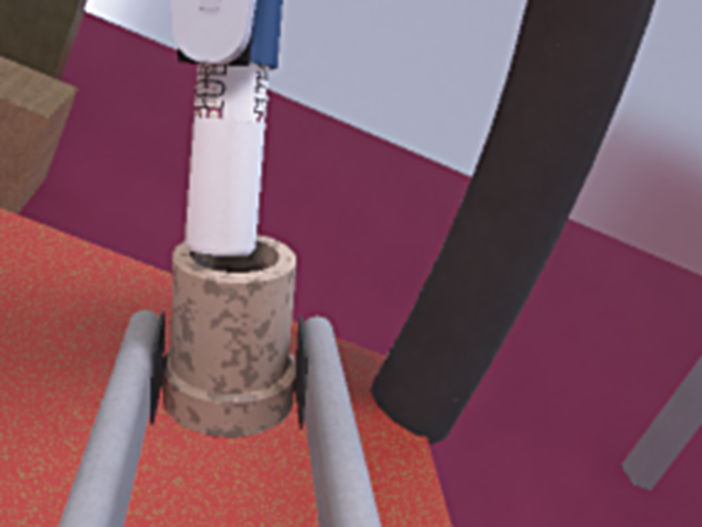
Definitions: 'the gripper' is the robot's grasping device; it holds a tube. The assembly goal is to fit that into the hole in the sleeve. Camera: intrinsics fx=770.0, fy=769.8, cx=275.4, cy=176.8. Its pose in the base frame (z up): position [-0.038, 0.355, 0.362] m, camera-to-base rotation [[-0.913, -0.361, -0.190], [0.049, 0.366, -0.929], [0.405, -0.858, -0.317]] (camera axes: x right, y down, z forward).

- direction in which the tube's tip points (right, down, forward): [-0.08, 1.00, 0.04]
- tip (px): (219, 250)
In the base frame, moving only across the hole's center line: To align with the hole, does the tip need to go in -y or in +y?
-y
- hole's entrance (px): (234, 254)
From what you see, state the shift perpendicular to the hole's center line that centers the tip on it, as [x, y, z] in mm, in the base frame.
[-2.6, -2.1, 0.8]
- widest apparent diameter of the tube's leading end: 63 px
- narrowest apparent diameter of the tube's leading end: 9 px
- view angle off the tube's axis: 82°
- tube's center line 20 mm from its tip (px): (228, 134)
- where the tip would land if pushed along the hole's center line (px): (219, 258)
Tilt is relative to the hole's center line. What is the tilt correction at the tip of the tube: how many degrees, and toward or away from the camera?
15° away from the camera
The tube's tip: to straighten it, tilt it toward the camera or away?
Away, by 15°.
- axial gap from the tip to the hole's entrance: 1.6 mm
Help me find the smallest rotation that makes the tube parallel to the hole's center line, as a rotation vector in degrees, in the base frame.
[-14, 2, 5]
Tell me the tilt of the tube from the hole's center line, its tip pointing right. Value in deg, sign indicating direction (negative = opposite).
-2
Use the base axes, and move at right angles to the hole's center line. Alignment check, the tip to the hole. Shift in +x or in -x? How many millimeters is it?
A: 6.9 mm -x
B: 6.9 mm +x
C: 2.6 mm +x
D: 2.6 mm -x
D
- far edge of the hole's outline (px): (235, 237)
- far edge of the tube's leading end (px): (219, 246)
